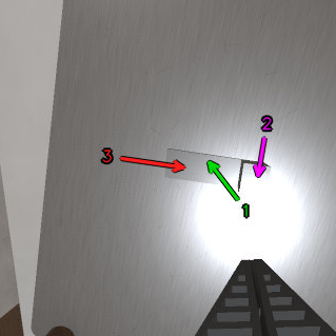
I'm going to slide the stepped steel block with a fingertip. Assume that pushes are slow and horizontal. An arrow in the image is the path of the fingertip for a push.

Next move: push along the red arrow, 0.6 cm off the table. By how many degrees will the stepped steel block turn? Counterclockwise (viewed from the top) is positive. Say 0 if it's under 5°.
0
